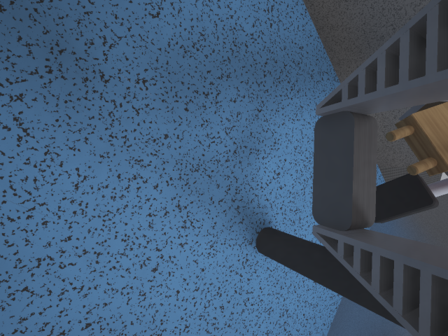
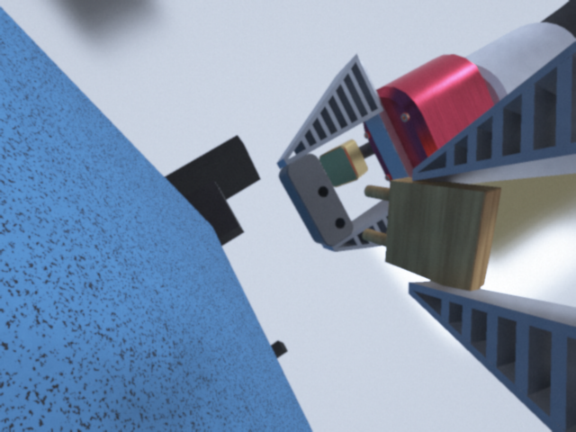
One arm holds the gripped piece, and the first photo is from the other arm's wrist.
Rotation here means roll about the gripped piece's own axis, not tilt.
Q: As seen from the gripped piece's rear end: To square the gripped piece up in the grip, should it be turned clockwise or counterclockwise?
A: Clockwise
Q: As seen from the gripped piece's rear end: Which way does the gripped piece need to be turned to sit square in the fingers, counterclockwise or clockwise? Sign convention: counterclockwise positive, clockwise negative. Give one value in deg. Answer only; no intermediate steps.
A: -14.2
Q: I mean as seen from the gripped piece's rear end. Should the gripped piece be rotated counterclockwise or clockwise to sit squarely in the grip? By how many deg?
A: 14.2° clockwise
